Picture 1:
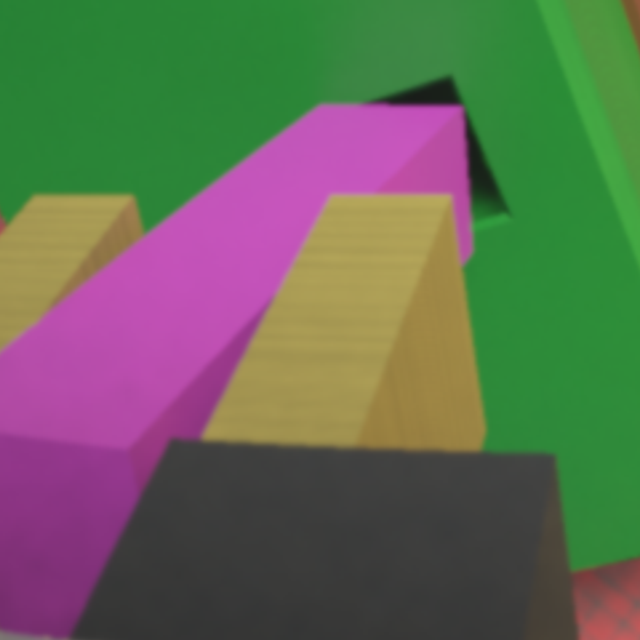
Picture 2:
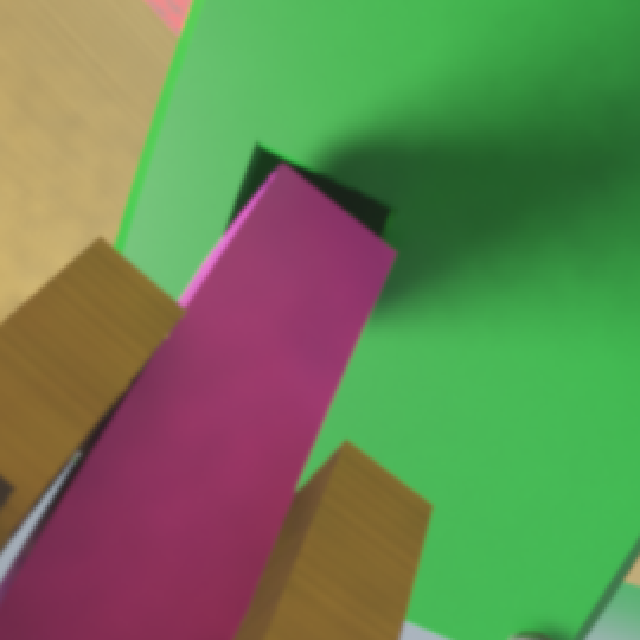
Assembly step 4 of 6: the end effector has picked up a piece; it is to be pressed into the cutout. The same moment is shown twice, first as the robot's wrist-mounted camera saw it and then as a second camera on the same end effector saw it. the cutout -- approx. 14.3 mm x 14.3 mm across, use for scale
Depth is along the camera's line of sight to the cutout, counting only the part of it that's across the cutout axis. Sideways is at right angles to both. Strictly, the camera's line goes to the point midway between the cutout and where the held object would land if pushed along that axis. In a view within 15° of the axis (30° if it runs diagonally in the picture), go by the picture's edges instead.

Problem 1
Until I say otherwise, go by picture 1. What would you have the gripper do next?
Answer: Tilt the piece's tail end 8.1° right and 2.9° away from the camera, pivoting on its tip. Twist it 16.9° counterclockwise, as seen from its tail end. Shift the piece 0.0007 m right. Then slide it straight in.

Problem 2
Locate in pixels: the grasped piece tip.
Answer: (396, 178)

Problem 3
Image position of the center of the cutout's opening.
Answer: (408, 171)

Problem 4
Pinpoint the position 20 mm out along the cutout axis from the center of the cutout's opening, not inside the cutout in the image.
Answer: (356, 278)

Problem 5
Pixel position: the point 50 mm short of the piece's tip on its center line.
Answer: (133, 454)

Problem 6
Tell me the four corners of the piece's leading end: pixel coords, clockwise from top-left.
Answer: (320, 105), (462, 106), (472, 251), (335, 245)

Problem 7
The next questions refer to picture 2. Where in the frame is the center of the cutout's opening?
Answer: (300, 240)

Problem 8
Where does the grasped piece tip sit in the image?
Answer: (301, 252)

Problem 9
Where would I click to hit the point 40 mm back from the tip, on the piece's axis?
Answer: (144, 542)

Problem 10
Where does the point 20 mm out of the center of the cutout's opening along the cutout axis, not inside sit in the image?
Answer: (228, 329)

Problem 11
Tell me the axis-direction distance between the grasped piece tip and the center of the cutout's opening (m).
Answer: 0.0016 m

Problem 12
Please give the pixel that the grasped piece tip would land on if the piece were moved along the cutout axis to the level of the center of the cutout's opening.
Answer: (306, 246)

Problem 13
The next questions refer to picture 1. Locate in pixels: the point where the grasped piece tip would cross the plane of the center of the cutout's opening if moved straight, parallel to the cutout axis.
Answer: (399, 171)

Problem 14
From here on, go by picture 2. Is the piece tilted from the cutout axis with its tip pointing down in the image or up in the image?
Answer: Up

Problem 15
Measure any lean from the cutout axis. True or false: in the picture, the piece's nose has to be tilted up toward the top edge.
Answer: False
